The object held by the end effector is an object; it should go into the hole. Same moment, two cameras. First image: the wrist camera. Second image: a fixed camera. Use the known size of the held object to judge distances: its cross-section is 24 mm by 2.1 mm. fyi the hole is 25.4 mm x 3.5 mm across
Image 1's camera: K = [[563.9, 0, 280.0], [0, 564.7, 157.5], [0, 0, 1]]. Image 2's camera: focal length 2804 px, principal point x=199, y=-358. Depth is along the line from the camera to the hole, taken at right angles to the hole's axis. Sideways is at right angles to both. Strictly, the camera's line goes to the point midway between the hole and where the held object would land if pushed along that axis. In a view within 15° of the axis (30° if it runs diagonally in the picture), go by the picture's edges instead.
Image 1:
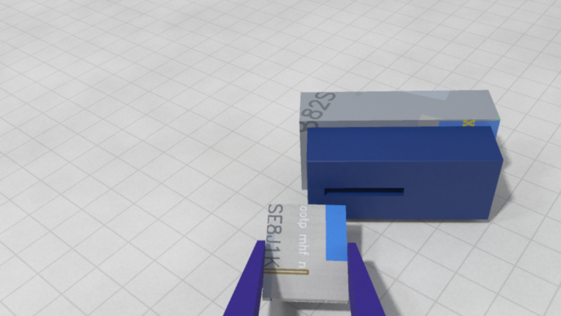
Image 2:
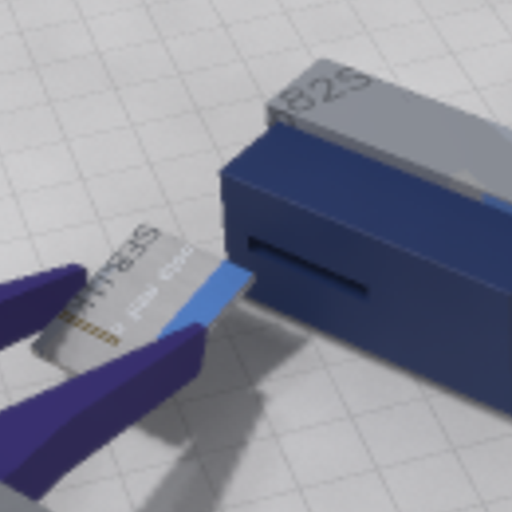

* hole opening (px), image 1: x=363, y=192
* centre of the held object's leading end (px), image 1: x=307, y=205
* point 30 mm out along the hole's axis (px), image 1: x=370, y=265
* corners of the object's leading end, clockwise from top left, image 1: x=268, y=203, x=345, y=205, x=345, y=208, x=269, y=206
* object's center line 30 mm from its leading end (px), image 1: x=305, y=294
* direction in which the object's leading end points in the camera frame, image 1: [0.05, -0.77, 0.64]
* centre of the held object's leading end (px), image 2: x=199, y=250
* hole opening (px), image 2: x=306, y=268
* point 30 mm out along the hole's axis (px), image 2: x=198, y=366
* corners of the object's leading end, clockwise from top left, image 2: x=144, y=221, x=253, y=273, x=255, y=281, x=145, y=229
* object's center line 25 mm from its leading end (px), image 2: x=110, y=350
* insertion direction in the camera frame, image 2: [0.62, -0.38, 0.69]
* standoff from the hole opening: 7 mm
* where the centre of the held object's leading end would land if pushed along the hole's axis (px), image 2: x=222, y=230
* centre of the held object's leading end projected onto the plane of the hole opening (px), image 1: x=307, y=191
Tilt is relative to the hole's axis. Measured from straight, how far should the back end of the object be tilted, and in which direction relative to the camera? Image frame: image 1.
10°, toward the camera
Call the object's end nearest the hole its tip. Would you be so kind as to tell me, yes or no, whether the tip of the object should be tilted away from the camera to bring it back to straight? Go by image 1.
Yes
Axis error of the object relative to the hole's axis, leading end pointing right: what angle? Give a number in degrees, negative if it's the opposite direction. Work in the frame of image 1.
0
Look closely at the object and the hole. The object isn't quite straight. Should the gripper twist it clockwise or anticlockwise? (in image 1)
anticlockwise
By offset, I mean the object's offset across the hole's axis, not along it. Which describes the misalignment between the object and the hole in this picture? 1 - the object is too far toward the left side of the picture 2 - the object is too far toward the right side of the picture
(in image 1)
1
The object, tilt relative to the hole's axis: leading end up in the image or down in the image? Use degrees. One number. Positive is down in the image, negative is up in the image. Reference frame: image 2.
-6
